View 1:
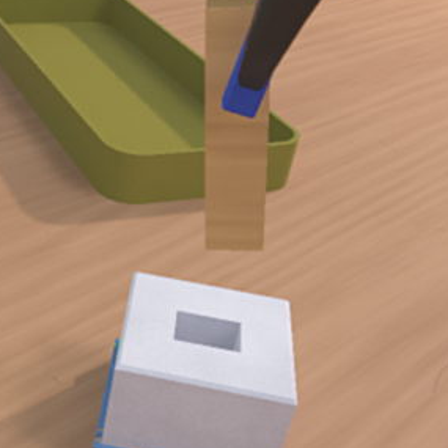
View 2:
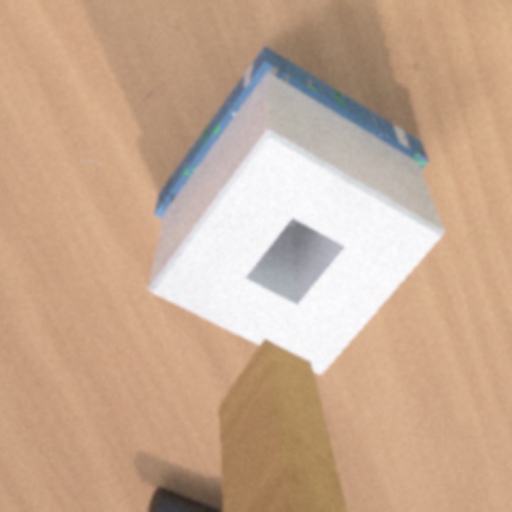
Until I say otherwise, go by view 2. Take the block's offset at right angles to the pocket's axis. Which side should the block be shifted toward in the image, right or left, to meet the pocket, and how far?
Right, 6.9 mm
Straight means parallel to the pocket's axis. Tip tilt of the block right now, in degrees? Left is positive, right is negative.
+6°
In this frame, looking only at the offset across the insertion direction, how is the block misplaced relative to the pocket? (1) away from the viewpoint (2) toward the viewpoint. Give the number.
2
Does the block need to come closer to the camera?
No.
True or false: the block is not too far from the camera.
True
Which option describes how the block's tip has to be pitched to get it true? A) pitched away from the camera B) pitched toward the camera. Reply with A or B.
B
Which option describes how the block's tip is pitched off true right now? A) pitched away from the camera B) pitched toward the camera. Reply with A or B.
A
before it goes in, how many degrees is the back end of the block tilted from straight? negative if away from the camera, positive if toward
+10°
